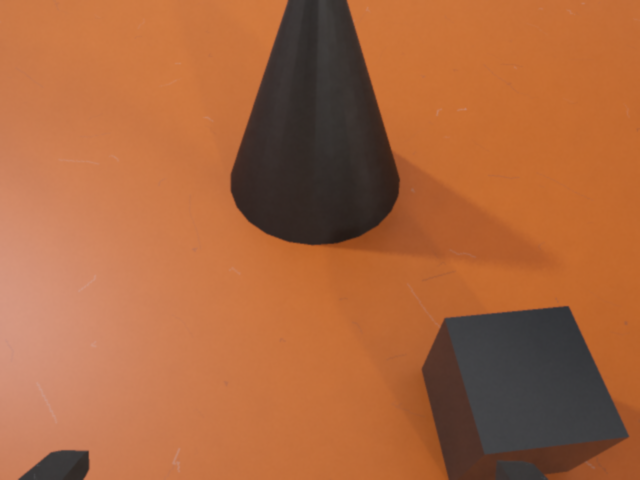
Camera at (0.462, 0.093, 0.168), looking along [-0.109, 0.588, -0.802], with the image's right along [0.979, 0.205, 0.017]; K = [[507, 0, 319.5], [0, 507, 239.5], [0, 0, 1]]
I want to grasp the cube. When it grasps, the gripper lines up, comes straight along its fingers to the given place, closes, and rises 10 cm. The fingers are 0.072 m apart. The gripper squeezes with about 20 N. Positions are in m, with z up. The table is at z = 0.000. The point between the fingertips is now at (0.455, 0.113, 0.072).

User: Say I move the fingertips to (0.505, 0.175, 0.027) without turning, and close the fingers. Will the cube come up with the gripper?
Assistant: Yes

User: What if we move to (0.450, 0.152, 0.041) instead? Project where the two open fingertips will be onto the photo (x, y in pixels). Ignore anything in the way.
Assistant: (181, 335) and (446, 342)

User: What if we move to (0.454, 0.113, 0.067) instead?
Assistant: (97, 466) and (484, 475)

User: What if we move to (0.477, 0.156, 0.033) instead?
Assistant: (283, 356) and (536, 362)
